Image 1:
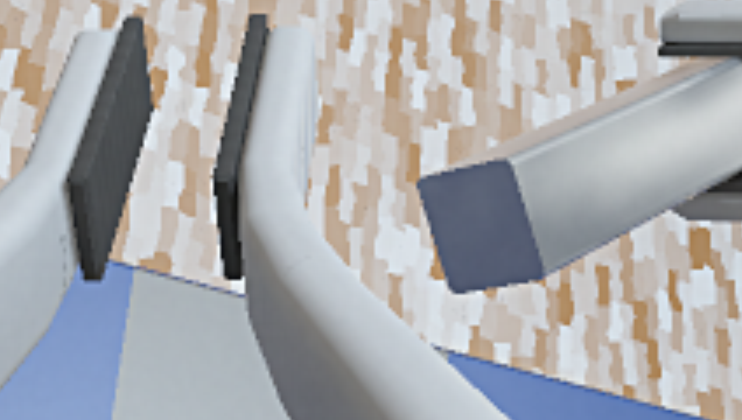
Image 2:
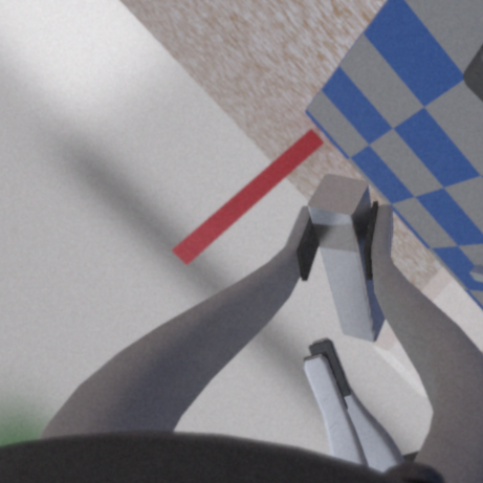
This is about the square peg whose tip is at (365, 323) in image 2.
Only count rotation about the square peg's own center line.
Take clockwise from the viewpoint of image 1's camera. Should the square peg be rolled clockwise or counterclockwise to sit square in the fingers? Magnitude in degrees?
clockwise, 17°
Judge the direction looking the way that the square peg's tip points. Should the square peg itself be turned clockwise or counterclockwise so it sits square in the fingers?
counterclockwise
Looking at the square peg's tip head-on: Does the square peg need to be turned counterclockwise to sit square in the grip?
no
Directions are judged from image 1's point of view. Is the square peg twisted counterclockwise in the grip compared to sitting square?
yes
